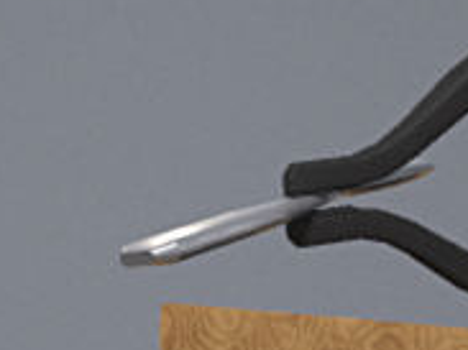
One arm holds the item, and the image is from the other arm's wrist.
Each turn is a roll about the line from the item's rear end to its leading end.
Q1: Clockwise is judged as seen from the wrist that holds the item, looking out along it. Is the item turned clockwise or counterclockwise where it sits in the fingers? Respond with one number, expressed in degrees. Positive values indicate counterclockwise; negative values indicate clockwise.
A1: -10
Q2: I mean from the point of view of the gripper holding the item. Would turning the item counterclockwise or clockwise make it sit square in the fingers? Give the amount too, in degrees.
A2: Counterclockwise, 10°
